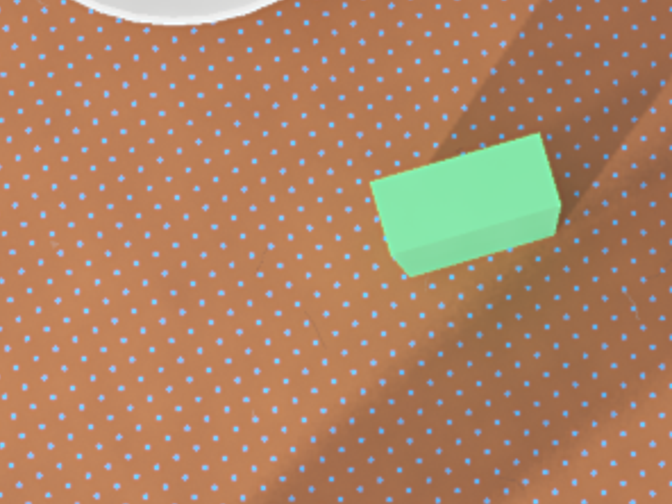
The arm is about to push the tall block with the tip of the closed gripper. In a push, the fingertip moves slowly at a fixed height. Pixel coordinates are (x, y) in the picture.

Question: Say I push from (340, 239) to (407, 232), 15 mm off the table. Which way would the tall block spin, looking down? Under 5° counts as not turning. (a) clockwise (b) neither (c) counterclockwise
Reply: b
